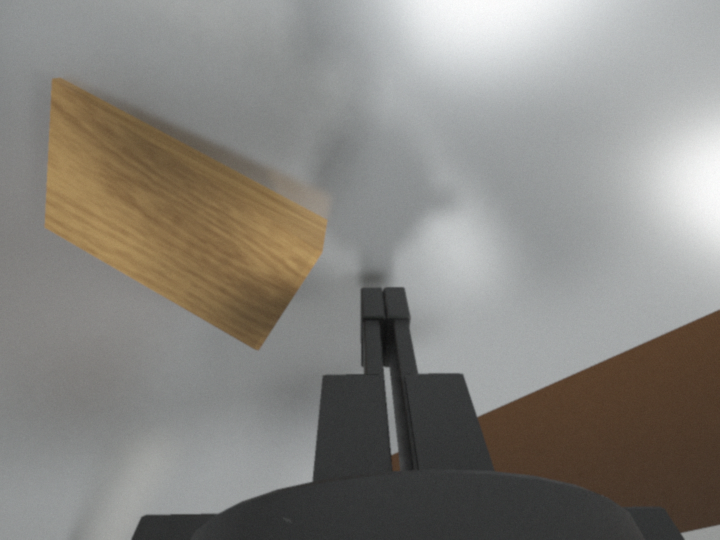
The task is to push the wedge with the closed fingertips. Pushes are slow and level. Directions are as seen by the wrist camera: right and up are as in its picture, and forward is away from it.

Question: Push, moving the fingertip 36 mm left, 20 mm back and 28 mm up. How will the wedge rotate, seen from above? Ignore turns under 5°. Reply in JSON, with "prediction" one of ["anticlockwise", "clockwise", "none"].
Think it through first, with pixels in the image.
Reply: The push goes from [381, 313] to [269, 232].
In the image, it goes mostly left.
The center of mass is at [211, 245]. Projected to the push's height, it's at [202, 258].
The push's line passes above the center of mass.
Pushing left, above the center of mass, turns it counterclockwise.
Answer: {"prediction": "anticlockwise"}

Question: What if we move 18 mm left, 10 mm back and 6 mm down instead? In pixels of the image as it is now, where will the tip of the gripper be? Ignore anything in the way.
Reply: [331, 335]

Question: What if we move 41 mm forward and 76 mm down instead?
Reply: [375, 452]

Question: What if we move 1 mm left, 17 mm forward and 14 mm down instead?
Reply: [376, 340]

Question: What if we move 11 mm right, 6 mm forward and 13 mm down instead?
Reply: [409, 343]

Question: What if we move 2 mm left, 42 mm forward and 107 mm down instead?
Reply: [371, 513]

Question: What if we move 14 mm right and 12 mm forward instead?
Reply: [414, 309]
